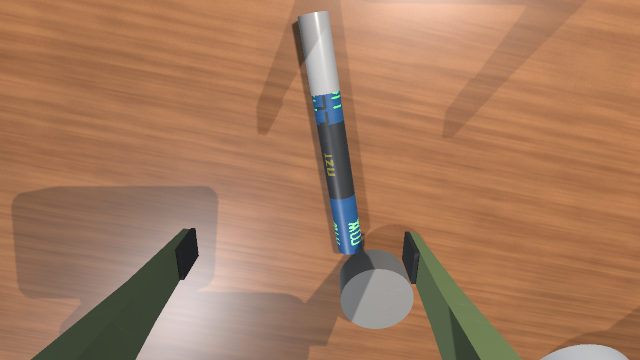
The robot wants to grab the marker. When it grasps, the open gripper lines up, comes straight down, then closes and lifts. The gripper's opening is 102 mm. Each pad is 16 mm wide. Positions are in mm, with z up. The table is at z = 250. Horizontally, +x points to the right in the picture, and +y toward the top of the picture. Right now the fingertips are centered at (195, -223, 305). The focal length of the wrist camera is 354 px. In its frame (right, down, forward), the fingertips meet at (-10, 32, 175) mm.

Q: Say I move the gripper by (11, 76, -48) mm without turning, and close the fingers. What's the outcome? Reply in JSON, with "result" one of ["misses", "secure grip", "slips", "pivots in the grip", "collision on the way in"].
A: {"result": "secure grip"}
